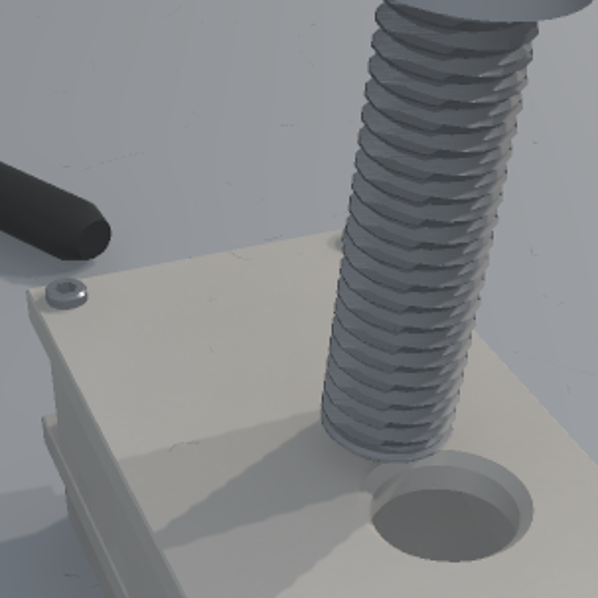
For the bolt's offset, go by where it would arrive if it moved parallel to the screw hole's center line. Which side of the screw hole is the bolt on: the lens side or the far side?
the far side
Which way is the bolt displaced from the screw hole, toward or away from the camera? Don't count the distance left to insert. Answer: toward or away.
away
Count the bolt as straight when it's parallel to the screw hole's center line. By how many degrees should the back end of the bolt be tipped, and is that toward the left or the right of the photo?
5°, toward the left.
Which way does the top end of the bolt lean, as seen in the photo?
Right
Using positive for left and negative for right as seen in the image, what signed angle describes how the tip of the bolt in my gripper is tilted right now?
5°
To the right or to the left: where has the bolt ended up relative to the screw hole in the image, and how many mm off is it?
To the left, 9.4 mm
